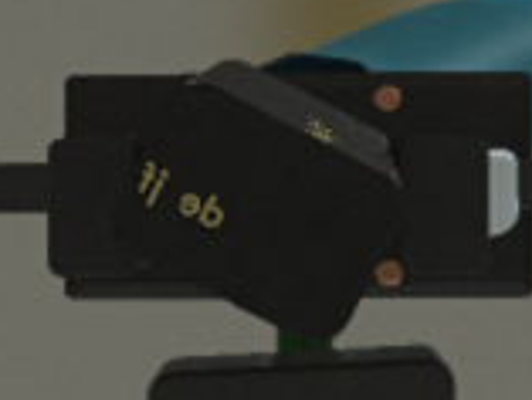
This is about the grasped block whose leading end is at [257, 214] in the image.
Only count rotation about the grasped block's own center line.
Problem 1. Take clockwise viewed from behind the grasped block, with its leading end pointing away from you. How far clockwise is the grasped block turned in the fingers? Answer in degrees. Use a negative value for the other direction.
-28
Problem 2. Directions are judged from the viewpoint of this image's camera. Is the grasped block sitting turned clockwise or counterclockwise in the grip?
clockwise
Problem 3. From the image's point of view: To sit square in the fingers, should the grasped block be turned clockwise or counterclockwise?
counterclockwise
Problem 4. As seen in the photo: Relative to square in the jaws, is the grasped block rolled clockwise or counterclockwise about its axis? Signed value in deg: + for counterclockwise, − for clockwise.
-28
